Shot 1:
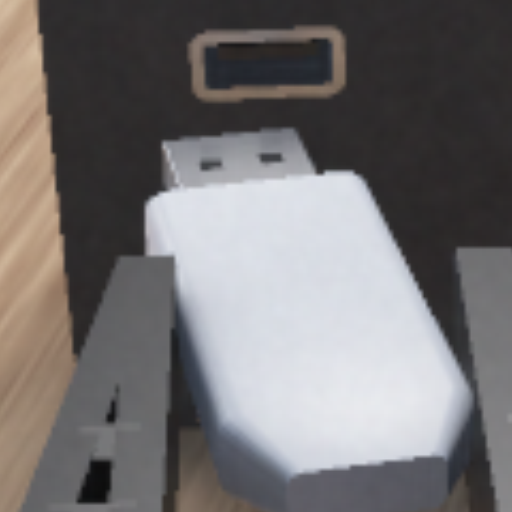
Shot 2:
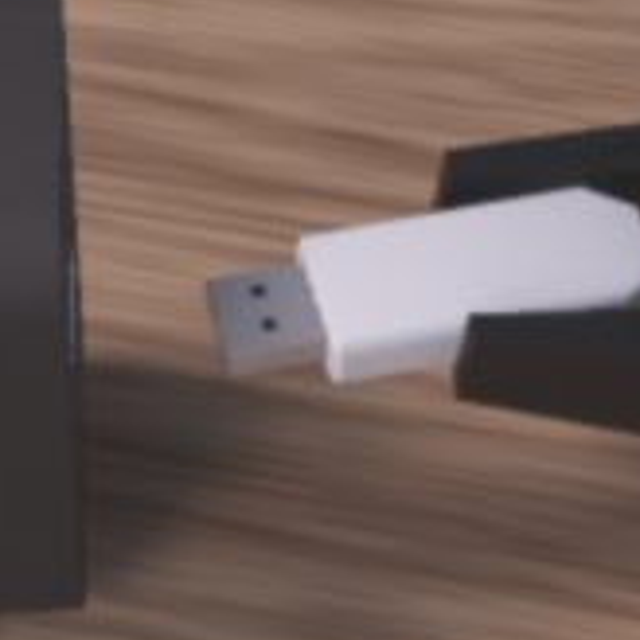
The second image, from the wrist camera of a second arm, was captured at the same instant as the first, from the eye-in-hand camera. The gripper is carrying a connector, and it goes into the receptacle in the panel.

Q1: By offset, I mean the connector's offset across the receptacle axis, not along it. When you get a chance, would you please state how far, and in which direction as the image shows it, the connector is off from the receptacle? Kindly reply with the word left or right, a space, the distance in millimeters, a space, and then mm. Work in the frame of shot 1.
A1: left 4 mm
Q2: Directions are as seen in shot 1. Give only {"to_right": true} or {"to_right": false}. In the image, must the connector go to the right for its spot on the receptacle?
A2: {"to_right": true}
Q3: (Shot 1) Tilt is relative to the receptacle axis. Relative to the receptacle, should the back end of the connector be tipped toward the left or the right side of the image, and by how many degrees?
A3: Toward the left side, 11 degrees
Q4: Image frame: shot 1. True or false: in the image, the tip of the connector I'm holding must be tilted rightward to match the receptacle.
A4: True
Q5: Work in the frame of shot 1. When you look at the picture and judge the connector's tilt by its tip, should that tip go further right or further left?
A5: The tip should go further right.
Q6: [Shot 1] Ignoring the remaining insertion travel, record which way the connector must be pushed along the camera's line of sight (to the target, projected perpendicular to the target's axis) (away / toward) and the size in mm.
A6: Toward, 1 mm
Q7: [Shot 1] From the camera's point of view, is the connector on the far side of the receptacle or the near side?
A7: The far side
